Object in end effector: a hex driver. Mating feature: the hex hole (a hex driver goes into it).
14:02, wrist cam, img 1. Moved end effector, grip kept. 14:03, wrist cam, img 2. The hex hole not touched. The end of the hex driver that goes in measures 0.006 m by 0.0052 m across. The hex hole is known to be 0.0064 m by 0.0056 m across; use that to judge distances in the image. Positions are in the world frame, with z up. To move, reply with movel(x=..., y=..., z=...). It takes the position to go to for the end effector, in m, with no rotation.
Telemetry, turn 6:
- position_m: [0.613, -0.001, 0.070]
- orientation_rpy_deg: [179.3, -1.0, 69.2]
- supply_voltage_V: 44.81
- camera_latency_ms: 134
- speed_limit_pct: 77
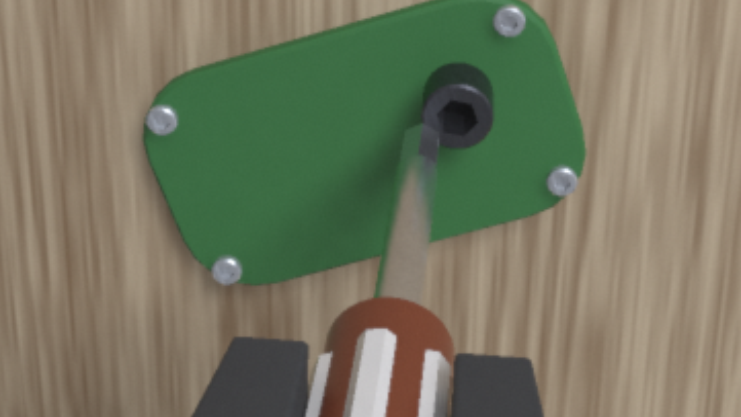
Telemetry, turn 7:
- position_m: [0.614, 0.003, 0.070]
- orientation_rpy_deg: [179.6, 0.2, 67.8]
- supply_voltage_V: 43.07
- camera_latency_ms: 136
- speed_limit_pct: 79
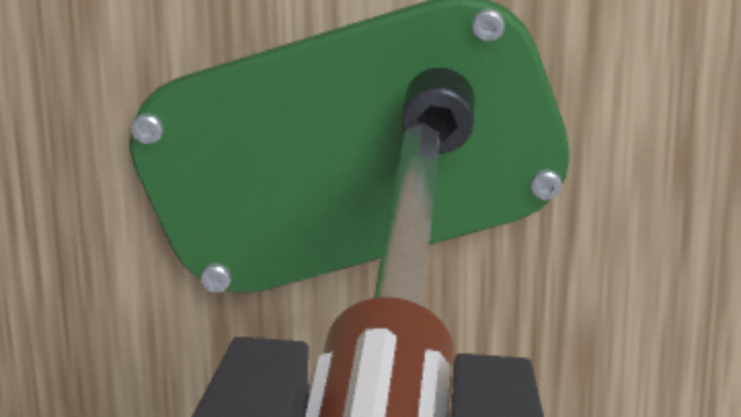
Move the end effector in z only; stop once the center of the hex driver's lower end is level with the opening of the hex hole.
movel(x=0.614, y=0.003, z=0.070)
